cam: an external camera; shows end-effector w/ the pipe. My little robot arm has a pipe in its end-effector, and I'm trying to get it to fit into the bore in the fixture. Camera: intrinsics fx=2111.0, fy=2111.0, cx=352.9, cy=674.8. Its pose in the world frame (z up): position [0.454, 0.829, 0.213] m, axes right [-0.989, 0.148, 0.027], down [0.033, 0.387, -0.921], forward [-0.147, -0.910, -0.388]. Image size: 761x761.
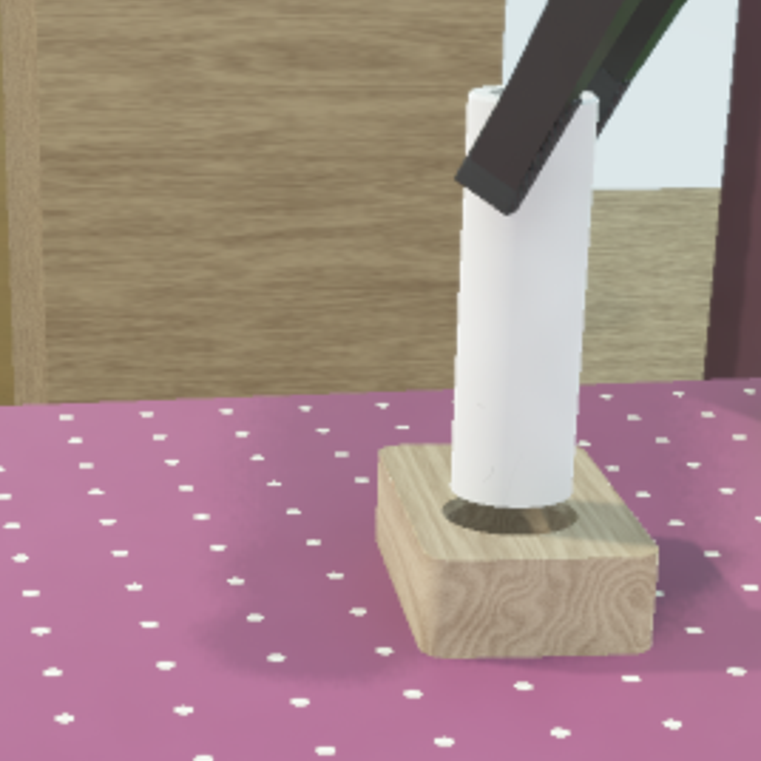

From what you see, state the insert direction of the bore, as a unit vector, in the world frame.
[0.00, 0.00, -1.00]
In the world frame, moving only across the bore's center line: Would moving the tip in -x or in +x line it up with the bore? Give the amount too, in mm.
0 mm
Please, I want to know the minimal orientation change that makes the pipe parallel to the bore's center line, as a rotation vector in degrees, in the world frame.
[0, 0, 0]
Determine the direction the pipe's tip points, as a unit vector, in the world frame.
[0.00, 0.00, -1.00]
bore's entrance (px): [509, 513]
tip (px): [511, 488]
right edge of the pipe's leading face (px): [571, 491]
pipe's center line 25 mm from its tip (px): [516, 400]
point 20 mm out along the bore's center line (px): [513, 443]
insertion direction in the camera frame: [-0.03, 0.92, 0.39]
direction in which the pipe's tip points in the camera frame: [-0.03, 0.92, 0.39]
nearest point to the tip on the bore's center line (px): [510, 488]
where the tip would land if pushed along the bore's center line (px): [509, 513]
